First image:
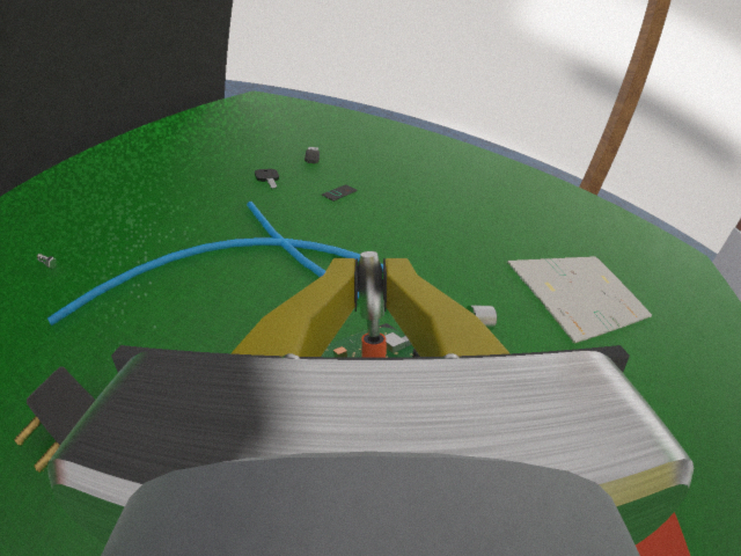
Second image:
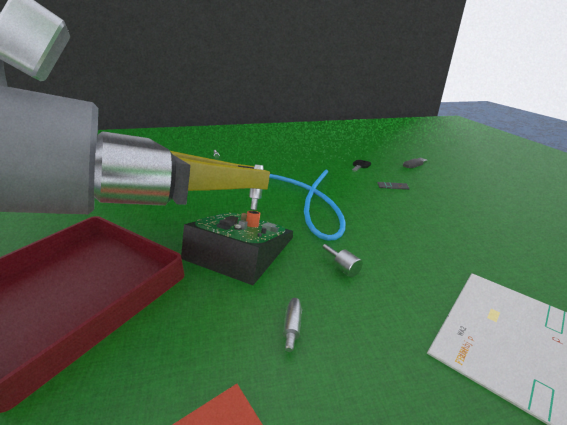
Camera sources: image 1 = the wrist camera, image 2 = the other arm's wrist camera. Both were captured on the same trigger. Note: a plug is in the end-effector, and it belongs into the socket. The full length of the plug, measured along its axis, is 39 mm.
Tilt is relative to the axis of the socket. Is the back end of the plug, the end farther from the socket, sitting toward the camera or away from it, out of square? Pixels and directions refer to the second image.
Away from it
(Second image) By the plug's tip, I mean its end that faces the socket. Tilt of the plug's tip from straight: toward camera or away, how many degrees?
Toward, 3°
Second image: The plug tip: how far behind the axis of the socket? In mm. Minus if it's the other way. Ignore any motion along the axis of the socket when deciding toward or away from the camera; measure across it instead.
-0.2
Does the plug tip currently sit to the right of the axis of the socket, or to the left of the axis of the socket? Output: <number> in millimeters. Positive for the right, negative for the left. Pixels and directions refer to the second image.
-0.6
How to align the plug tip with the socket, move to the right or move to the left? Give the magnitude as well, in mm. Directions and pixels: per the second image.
0.6 mm right
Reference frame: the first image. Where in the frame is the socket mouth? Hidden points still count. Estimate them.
(373, 338)
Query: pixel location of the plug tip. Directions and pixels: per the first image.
(373, 335)
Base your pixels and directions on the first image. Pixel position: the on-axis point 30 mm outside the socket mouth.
(374, 279)
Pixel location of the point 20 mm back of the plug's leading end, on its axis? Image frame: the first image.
(371, 295)
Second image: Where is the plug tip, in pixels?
(253, 209)
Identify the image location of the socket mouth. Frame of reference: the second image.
(253, 212)
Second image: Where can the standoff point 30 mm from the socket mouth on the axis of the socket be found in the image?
(258, 178)
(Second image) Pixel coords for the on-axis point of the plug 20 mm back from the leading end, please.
(256, 187)
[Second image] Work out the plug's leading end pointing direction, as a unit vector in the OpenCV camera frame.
[-0.14, 0.98, 0.16]
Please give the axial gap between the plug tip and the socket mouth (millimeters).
2.4
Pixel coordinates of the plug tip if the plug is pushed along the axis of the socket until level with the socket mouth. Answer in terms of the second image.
(253, 212)
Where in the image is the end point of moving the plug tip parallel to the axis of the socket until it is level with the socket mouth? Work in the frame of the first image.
(373, 339)
